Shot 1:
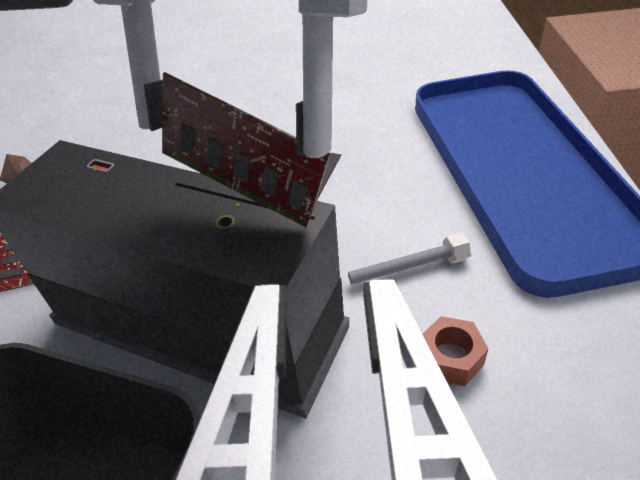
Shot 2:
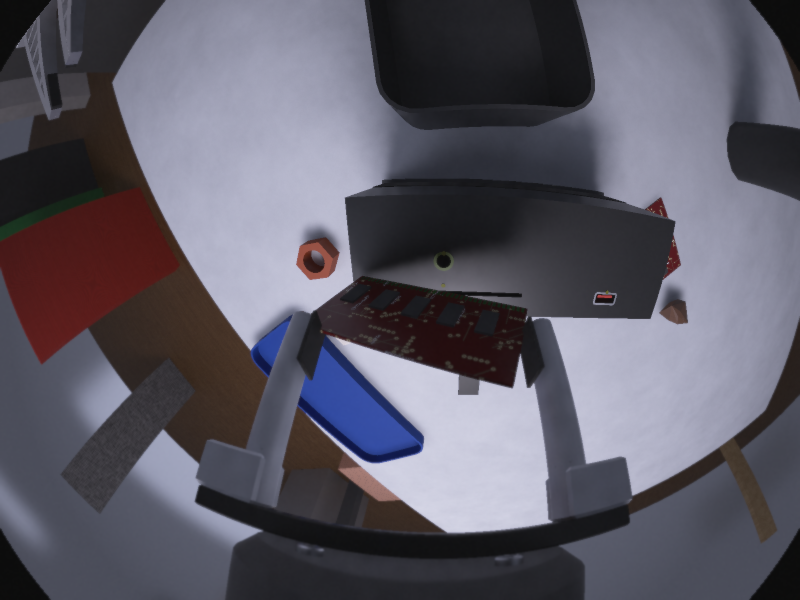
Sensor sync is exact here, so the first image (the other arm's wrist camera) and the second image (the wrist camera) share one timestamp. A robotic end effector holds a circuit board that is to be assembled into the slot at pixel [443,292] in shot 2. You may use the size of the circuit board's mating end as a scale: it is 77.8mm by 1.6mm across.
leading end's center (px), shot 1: (233,189)
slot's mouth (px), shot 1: (241,200)
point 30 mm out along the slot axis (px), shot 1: (230,150)
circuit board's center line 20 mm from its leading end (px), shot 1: (238,157)
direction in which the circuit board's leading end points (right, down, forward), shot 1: [-0.22, 0.62, 0.75]
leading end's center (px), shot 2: (438,291)
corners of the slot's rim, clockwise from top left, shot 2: (366,288), (520,293), (519,297), (366,292)
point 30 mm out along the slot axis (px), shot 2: (441,325)
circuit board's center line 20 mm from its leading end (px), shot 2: (420,314)
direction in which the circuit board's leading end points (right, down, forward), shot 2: [0.44, -0.45, 0.78]
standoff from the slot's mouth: 13.1 mm
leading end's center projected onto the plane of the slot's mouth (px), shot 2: (439,280)
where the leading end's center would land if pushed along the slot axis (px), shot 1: (238,209)

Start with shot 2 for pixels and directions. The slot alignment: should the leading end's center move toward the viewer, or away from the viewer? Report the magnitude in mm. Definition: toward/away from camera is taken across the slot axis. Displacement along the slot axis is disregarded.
6.5 mm away

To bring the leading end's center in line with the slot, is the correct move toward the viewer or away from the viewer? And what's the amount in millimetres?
6.5 mm away

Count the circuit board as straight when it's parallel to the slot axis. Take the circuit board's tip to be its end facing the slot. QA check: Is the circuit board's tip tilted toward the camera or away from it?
The tip is tilted 3° toward the camera.

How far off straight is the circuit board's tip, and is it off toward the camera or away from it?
3°, toward the camera

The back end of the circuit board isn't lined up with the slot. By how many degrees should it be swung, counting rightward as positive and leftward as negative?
+17°

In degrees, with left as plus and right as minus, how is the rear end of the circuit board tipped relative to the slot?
+17°

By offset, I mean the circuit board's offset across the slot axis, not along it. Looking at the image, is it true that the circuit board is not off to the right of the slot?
Yes

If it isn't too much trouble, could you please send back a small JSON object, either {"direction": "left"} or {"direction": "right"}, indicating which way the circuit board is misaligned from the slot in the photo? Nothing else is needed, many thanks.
{"direction": "left"}

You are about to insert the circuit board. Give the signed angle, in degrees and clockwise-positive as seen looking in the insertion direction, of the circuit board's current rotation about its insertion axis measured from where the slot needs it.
+2°
